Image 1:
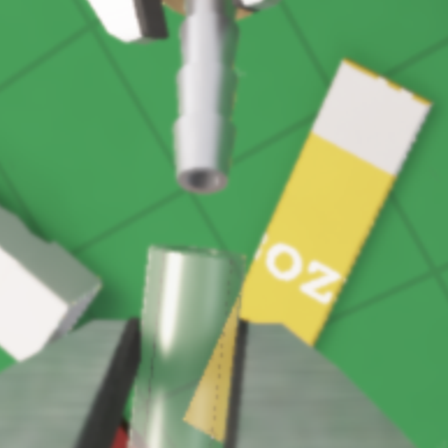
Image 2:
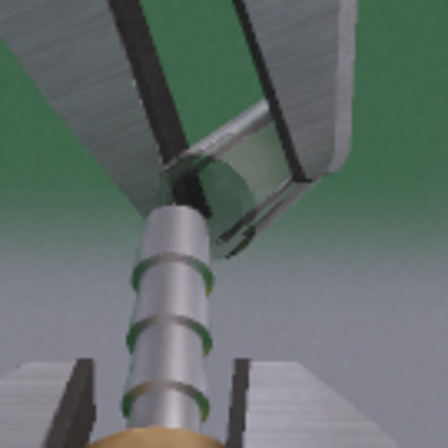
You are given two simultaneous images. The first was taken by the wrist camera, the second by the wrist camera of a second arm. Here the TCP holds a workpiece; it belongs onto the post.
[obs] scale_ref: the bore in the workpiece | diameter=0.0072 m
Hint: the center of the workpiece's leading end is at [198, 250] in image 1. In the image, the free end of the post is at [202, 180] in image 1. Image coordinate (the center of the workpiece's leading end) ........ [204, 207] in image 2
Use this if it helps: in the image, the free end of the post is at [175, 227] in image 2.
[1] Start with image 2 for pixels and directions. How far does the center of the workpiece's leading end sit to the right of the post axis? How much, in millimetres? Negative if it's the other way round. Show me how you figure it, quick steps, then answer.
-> Leading end at [204, 207], post at [175, 227]
Gap along the axis ≈ 6.0 mm
Pushed straight on, it lands at [202, 256]
Its miss has a component of 28.3 px to the right
Scale that way ≈ 11.71 px/mm
Offset = 28.3 / 11.71 = 2.4 mm
Answer: 2.4
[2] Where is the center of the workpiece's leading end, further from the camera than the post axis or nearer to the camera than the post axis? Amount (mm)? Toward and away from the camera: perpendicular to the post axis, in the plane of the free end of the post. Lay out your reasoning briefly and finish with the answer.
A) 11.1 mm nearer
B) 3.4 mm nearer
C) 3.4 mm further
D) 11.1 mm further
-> Image 2: leading end at [204, 207], post at [175, 227]
Image 1: leading end at [198, 250], post at [202, 180]
Let g be the gap along the axis, d the offset away from image 2's camera, and s the offset to the right in image 2
s ≈ 2.4 mm
In image 2 it looks 1.9 mm out along the axis: 0.71 g - 0.71 d + 0.01 s = 1.9
In image 1 it looks 7.3 mm out along the axis: 0.85 g + 0.43 d + 0.3 s = 7.3
Solving: g = 6.0 mm, d = 3.4 mm
Answer: C
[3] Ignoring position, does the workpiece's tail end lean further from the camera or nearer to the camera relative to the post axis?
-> further
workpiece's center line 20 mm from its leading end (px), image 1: [178, 436]
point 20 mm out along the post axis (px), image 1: [193, 358]
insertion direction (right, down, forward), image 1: [0.01, -0.88, 0.47]
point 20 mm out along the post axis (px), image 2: [184, 75]
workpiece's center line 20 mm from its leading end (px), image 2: [276, 151]
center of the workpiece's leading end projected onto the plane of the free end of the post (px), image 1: [201, 200]
